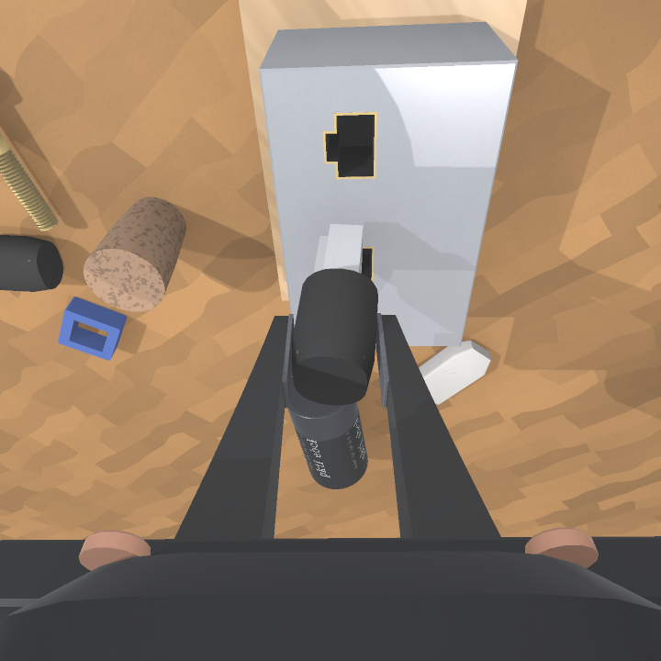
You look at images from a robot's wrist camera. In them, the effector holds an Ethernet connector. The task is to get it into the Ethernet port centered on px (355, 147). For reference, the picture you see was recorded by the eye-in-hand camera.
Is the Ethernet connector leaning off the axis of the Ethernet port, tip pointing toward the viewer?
yes

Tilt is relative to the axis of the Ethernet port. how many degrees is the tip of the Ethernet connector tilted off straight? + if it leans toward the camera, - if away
+9°

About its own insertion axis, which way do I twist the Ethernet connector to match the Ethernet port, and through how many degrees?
Counterclockwise, through 2 degrees.

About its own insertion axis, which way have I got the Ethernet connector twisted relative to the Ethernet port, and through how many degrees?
Clockwise, through 2 degrees.

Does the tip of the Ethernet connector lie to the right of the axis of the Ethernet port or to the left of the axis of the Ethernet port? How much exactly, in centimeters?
left, 0.14 cm

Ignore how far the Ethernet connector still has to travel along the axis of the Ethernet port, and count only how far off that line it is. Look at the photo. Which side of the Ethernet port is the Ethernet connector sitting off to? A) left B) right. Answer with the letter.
A

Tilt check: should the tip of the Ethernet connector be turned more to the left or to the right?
left

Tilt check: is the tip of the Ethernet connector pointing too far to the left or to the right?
right

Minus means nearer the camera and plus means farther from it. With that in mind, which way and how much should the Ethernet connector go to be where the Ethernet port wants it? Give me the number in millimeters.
-18.2 mm

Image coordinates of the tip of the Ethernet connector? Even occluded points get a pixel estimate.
(346, 245)

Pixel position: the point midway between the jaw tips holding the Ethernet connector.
(335, 326)

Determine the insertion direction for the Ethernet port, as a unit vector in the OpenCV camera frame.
[0.04, -0.69, 0.73]

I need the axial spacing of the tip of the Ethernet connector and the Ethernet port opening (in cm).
0.66 cm

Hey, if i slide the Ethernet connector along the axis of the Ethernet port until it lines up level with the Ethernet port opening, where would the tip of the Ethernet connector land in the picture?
(347, 228)
